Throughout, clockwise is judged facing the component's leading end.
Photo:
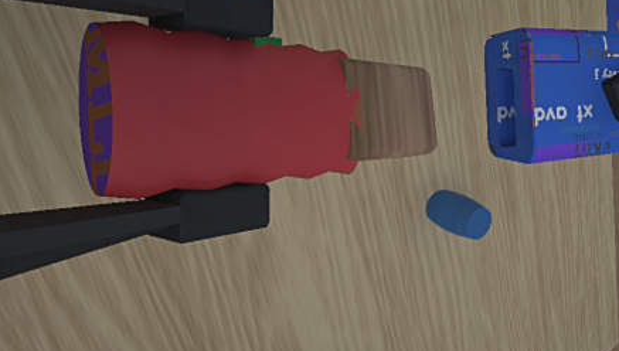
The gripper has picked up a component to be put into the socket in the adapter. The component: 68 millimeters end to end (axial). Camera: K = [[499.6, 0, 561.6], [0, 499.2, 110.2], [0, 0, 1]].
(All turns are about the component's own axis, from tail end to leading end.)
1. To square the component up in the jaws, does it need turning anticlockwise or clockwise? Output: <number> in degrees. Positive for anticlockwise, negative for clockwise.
9
